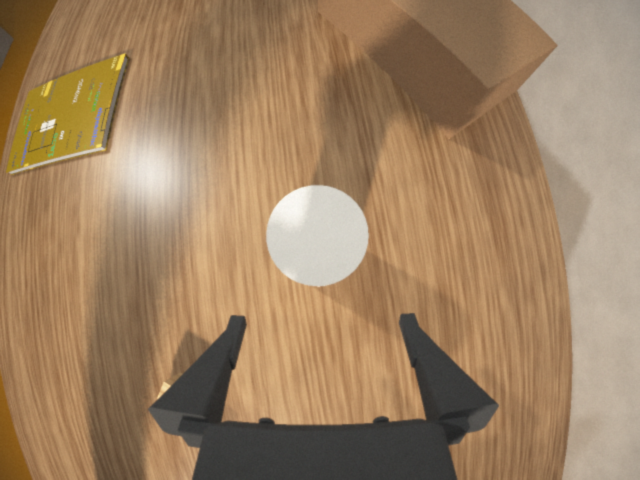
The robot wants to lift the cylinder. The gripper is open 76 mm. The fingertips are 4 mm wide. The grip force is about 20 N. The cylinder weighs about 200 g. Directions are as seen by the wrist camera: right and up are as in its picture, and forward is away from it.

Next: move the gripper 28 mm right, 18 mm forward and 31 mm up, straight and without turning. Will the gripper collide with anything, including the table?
Yes.

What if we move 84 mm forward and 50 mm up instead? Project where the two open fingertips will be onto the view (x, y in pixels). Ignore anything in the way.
[270, 226] and [372, 225]

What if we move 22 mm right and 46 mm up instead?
[290, 226] and [443, 225]

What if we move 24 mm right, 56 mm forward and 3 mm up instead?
[300, 295] and [412, 292]

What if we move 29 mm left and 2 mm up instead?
[191, 314] and [340, 316]

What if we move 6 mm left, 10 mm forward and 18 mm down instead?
[241, 346] and [382, 345]

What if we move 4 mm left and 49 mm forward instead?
[257, 301] and [374, 300]

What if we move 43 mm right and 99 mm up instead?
[332, 121] and [472, 128]
